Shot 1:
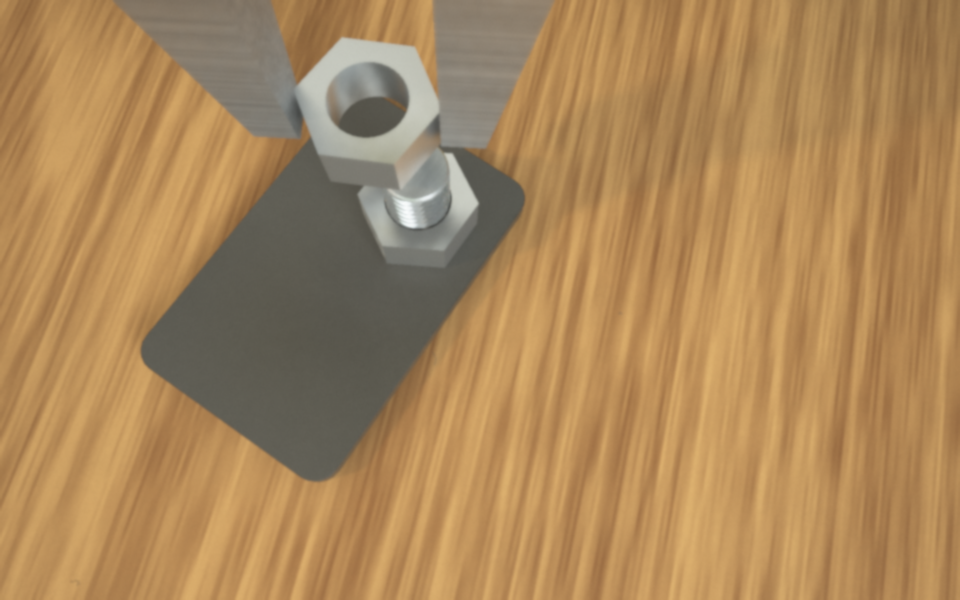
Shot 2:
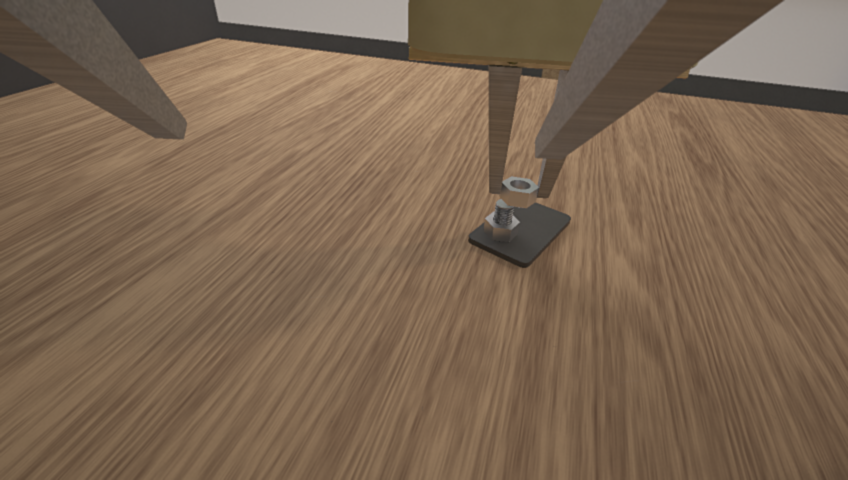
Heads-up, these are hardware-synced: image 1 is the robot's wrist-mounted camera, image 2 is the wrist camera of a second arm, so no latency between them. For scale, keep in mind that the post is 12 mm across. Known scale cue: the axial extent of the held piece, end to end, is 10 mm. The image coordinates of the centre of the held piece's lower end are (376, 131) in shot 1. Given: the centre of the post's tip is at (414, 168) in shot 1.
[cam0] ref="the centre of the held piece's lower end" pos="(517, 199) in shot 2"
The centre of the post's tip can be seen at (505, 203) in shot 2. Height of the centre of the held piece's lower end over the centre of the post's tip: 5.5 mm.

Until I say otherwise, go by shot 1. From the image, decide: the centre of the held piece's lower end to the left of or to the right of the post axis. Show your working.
Lower end at (376, 131), post at (414, 168)
Gap along the axis ≈ 5.5 mm
Pushed straight on, it lands at (379, 147)
Its miss has a component of 31.2 px to the left
Scale that way ≈ 5.99 px/mm
Offset = 31.2 / 5.99 = 5.2 mm
Final answer: Left
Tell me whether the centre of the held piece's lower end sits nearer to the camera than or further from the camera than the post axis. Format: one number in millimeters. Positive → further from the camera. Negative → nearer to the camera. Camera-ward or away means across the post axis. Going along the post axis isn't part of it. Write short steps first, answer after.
Shot 1: lower end at (376, 131), post at (414, 168)
Shot 2: lower end at (517, 199), post at (505, 203)
Let g be the gap along the axis, d the offset away from shot 1's camera, and s the offset to the right in shot 1
s ≈ -5.2 mm
In shot 1 it looks 6.5 mm out along the axis: 0.44 g + 0.9 d + 0.04 s = 6.5
In shot 2 it looks 3.3 mm out along the axis: 0.86 g - 0.47 d - 0.17 s = 3.3
Solving: g = 5.4 mm, d = 4.8 mm
Final answer: 4.8
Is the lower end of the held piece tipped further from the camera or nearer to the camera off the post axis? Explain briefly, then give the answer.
If it were straight, the held piece would be seen about 29° from end-on
It's seen about 28° from end-on
Its rear end leans 29 - 28 = 1° nearer to the camera, so its lower end points further from the camera
Final answer: Further
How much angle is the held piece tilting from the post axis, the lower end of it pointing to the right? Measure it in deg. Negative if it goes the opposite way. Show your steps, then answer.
Lower end at (376, 131)
10 mm back along its center line: (367, 100)
If it were straight, that would be at (369, 98)
The difference has a component of 1.8 px to the left
At about 6.8 px/mm, that's 1.8 / 6.8 = 0.3 mm
Its rear end leans asin(0.3 / 10) = 2° that way, so its lower end points to the right
Final answer: 2
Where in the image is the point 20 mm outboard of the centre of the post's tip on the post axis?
(407, 106)
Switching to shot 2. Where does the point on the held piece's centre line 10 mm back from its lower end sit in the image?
(520, 184)
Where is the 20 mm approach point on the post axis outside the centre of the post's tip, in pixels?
(510, 174)
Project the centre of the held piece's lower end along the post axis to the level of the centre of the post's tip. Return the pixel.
(515, 207)
